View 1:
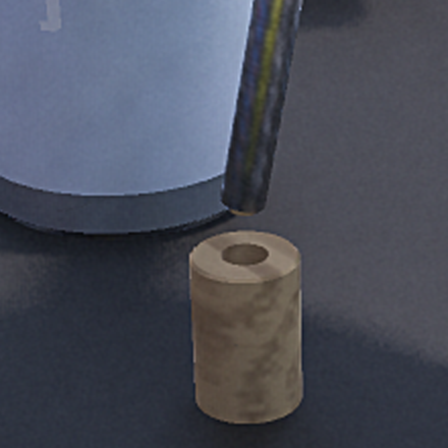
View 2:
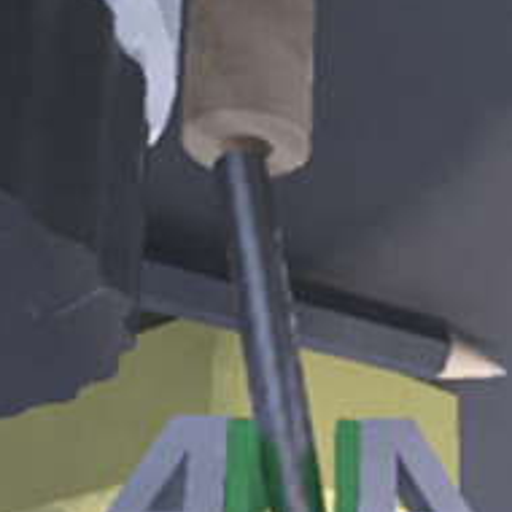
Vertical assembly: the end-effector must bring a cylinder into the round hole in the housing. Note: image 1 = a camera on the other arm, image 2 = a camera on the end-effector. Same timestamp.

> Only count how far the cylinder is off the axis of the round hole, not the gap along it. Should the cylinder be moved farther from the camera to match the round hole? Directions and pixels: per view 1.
No
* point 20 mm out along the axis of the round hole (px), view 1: x=239, y=93
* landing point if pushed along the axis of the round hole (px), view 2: x=239, y=123
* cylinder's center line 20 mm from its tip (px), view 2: x=269, y=340
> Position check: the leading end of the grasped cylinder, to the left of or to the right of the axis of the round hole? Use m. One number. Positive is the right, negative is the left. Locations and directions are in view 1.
0.000
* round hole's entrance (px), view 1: x=244, y=254
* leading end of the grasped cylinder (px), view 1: x=241, y=209
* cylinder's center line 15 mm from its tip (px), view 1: x=262, y=91
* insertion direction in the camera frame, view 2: [-0.01, -0.97, 0.26]
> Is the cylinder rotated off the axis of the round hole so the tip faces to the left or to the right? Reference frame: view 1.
left
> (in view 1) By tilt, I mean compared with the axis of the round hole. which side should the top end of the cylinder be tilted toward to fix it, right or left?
left
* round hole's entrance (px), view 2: x=246, y=147
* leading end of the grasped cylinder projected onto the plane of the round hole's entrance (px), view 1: x=242, y=236
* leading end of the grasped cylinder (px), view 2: x=238, y=155
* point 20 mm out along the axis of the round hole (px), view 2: x=238, y=327
